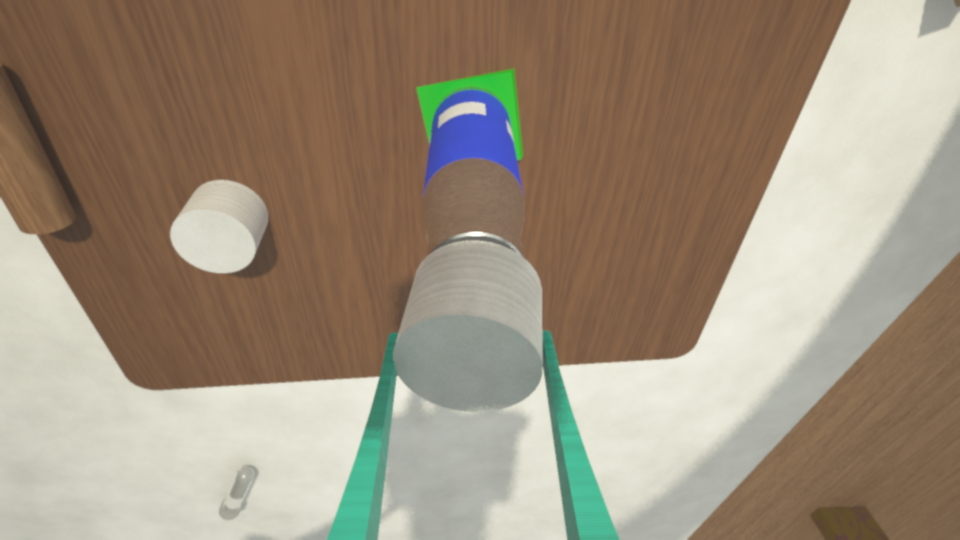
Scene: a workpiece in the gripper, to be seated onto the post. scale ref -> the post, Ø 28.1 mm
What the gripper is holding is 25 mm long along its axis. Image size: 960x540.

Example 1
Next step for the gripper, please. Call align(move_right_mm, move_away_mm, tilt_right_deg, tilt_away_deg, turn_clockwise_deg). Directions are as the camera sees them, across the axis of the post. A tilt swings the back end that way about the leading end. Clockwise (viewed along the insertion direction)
align(-0.5, 1.7, 6, -1, 0)
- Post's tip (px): (475, 275)
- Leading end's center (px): (477, 291)
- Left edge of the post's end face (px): (426, 276)
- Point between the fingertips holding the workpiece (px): (470, 337)
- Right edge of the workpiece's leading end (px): (541, 294)
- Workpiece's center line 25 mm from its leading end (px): (467, 367)
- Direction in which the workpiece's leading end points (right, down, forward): [0.09, -0.64, 0.77]
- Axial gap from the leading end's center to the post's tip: 9 mm
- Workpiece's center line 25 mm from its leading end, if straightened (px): (479, 366)
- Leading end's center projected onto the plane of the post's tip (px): (476, 270)
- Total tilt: 7°
